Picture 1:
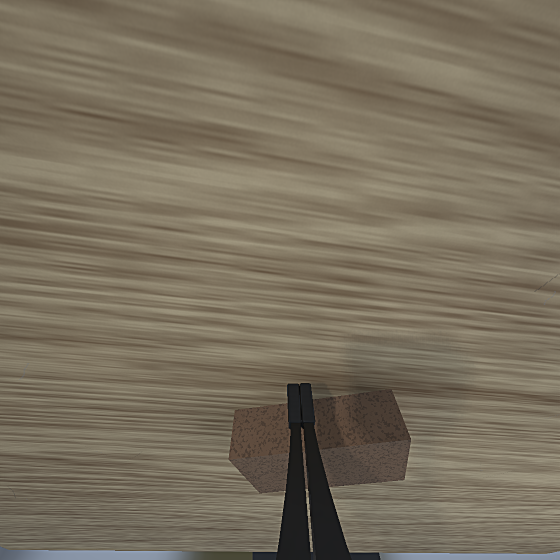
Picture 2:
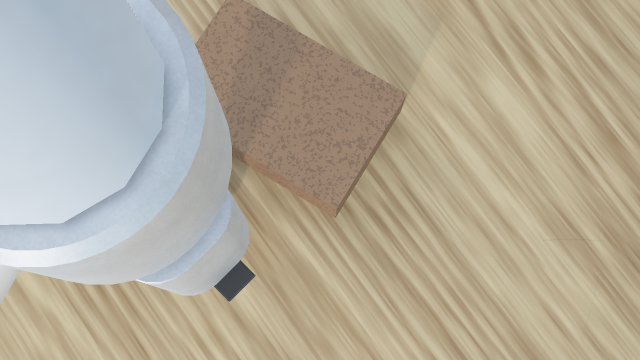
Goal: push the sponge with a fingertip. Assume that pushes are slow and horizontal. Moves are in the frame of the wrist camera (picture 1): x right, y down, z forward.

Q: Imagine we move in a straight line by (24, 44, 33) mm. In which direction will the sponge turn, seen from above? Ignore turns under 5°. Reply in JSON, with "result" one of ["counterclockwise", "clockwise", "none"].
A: {"result": "clockwise"}

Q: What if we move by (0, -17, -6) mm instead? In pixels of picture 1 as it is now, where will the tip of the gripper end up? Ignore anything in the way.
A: (299, 356)

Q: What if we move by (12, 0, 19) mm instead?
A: (318, 373)

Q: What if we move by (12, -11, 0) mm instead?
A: (323, 363)

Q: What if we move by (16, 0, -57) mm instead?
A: (378, 481)
